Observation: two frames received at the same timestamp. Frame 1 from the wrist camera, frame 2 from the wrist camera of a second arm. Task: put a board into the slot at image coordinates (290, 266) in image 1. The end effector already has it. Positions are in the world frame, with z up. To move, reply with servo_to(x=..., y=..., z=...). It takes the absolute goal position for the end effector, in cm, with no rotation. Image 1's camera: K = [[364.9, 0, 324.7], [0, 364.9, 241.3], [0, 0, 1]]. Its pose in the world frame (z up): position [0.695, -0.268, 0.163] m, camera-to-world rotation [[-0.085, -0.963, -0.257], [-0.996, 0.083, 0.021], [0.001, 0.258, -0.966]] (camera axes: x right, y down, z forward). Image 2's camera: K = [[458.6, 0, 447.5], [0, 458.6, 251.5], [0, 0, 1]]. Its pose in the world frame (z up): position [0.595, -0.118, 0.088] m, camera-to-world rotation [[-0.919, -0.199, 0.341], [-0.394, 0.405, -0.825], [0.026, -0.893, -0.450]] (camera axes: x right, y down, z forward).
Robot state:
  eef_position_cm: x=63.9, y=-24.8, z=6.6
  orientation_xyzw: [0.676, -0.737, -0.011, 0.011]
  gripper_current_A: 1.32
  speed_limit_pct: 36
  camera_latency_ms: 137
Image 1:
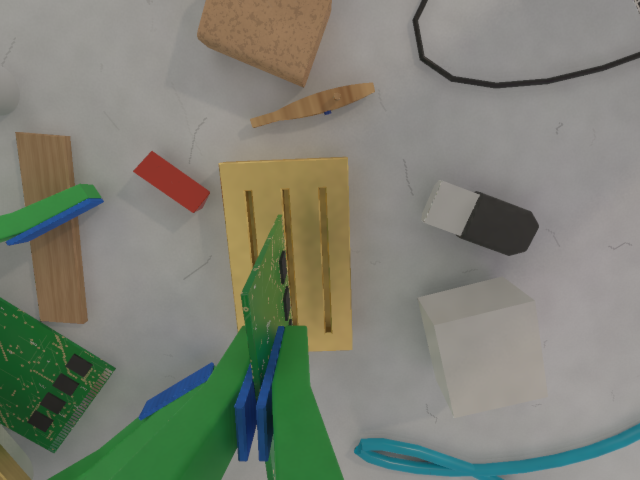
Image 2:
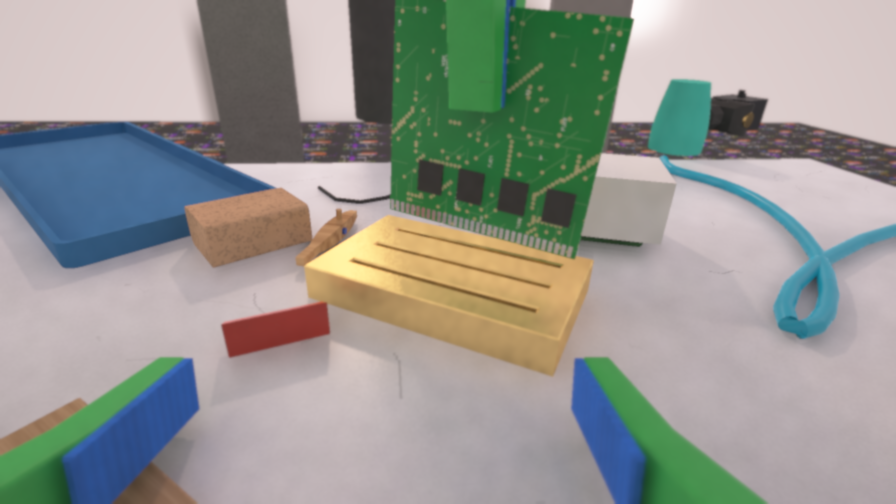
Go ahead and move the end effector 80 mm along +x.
servo_to(x=71.9, y=-24.8, z=6.6)
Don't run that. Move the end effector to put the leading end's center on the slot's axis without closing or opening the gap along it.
servo_to(x=64.6, y=-24.8, z=6.6)
